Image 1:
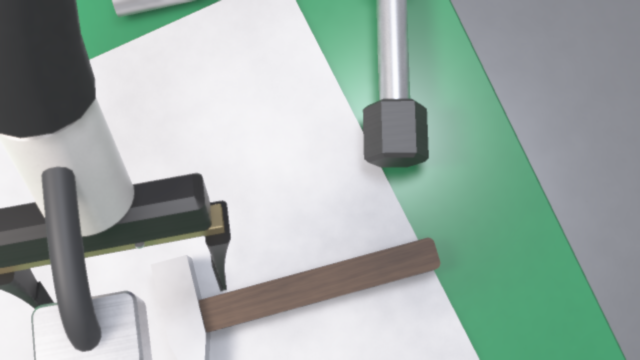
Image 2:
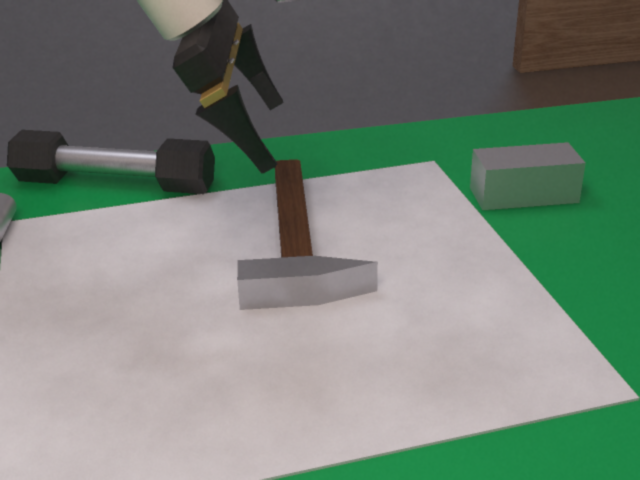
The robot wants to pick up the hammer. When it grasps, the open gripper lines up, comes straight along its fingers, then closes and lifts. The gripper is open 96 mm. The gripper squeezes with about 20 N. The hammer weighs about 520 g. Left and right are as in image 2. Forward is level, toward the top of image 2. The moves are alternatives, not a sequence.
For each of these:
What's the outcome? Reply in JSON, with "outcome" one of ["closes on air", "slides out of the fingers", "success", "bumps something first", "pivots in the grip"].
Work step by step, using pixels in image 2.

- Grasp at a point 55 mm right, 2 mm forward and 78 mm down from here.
Open fingertips: [356, 267] and [352, 198]
Their height above the table: 59 mm
Way in: clear.
Between the pads: nothing. They close 34 mm short of it.
Answer: {"outcome": "closes on air"}

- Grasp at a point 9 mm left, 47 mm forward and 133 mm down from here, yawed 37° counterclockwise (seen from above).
Open fingertips: [241, 237] and [308, 289]
Their height above the table: 4 mm
Way in: a finger hits the hammer at [288, 274].
Answer: {"outcome": "bumps something first"}
